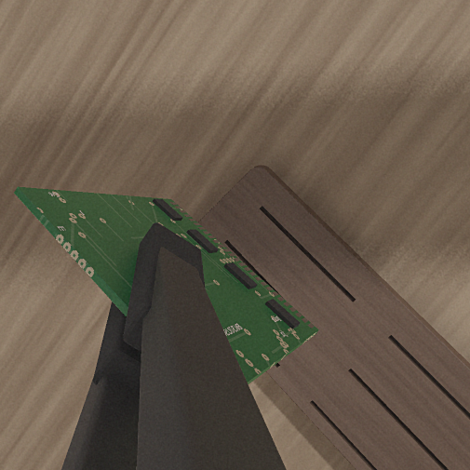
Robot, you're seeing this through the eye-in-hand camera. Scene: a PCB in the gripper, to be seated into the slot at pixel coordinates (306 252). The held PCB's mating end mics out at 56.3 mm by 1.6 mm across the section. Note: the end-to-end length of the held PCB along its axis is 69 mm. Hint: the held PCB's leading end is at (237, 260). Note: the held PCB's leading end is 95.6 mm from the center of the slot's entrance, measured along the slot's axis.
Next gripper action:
Tilt the PCB's tail end 11 deg right and 10 deg toward the bottom of the picture, pivoting on its leading end. Turn it 10 deg clockwise, as seen from its tail end. Shift the PCB 14 mm right and 20 mm toward the bottom of the picture. Then push it straight in.
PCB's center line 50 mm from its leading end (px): (151, 275)
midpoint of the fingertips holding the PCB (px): (159, 263)
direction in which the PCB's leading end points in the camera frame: [0.49, 0.15, 0.86]
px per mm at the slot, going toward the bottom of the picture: 2.2
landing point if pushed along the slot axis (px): (274, 207)
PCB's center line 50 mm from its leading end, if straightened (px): (194, 324)
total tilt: 15 deg
